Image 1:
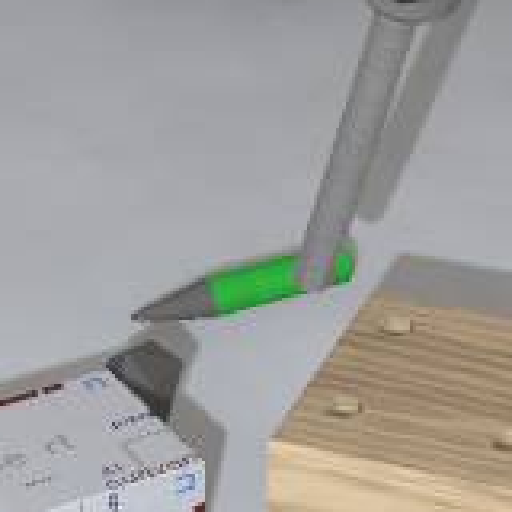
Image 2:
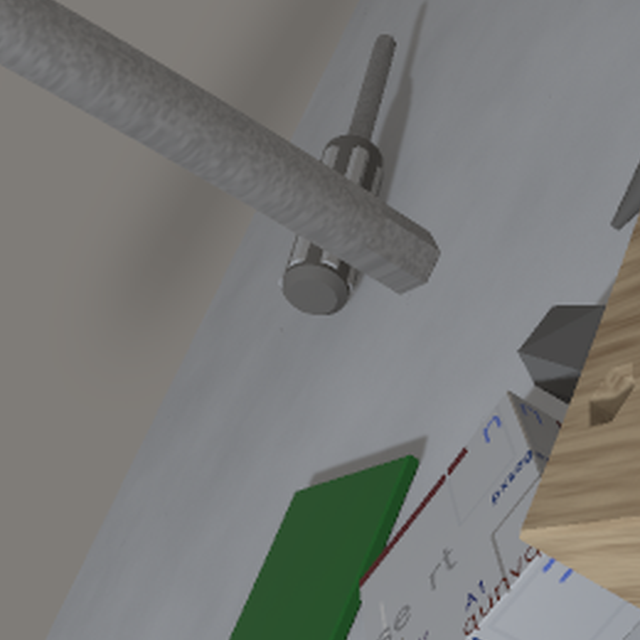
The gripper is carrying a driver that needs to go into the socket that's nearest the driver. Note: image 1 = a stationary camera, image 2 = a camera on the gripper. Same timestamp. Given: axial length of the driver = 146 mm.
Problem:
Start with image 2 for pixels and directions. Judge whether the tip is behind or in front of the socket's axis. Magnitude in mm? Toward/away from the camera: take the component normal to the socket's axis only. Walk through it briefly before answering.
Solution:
Image 2: tip at [418, 265], socket at [611, 394]
Image 1: tip at [310, 282], socket at [341, 406]
Let g be the gap along the axis, d the offset away from image 2's camera, and s the offset downward in image 2
s ≈ -0.8 mm
In image 2 it looks 27.2 mm out along the axis: 0.9 g + 0.44 d = 27.2
In image 1 it looks -6.8 mm across the axis (right is positive): -0.72 d - 0.69 s = -6.8
Solving: g = 25.2 mm, d = 10.2 mm
=> 10.2 mm behind
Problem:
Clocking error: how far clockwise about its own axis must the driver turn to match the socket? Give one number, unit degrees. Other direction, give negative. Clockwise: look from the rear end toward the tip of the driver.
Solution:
15
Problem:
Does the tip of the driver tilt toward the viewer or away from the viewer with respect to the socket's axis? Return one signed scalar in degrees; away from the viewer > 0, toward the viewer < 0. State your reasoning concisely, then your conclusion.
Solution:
If it were straight, the driver would be seen about 73° from end-on
It's seen about 55° from end-on
Its rear end leans 73 - 55 = 18° toward the viewer, so its tip points away from the viewer
=> 18
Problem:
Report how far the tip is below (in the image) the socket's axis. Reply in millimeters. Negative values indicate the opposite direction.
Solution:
-0.8
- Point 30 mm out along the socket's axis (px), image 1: [344, 280]
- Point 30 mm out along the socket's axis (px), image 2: [402, 263]
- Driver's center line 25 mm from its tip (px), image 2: [255, 165]
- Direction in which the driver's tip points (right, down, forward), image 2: [0.80, 0.38, 0.46]
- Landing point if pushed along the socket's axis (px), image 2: [583, 369]
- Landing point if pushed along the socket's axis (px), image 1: [309, 386]
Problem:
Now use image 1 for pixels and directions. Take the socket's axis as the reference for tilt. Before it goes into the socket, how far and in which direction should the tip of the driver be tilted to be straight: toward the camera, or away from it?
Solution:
13° toward the camera
